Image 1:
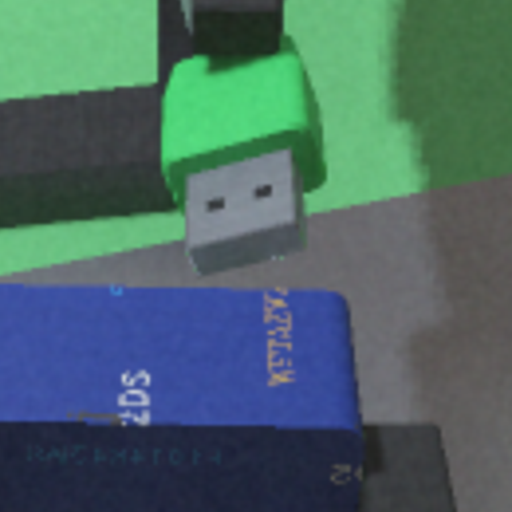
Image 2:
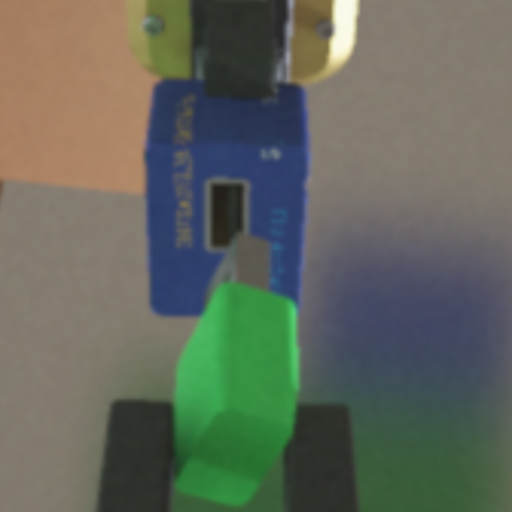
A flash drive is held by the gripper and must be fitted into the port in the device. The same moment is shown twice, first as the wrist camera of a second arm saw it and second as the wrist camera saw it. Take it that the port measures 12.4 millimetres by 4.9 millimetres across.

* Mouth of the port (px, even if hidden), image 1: [203, 374]
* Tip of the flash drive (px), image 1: [246, 250]
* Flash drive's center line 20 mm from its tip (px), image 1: [242, 131]
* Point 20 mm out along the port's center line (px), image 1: [203, 233]
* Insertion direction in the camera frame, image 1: [-0.03, 0.60, -0.80]
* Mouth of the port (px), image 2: [226, 216]
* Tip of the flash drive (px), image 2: [236, 267]
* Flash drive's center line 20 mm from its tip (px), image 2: [234, 383]
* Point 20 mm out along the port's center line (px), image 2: [223, 314]
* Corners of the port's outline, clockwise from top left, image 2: [210, 182], [244, 182], [242, 248], [209, 248]
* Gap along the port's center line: 15.8 mm
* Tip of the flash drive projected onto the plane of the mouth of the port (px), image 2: [237, 192]
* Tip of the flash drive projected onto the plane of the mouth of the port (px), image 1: [250, 364]

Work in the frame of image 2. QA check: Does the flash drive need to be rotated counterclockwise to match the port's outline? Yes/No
Yes

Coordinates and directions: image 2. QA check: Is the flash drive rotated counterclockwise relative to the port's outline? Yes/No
No

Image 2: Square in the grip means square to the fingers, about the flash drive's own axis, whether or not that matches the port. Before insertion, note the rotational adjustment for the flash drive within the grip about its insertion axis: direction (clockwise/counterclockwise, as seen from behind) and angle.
Counterclockwise, 20.6°

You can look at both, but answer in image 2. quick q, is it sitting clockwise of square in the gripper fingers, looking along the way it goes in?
yes

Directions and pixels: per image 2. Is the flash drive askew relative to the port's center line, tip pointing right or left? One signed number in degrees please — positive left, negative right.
-0.1

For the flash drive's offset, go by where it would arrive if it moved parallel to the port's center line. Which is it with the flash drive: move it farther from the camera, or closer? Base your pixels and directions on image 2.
Move it farther from the camera, 4.4 mm.

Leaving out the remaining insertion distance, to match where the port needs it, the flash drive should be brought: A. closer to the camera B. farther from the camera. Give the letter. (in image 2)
B
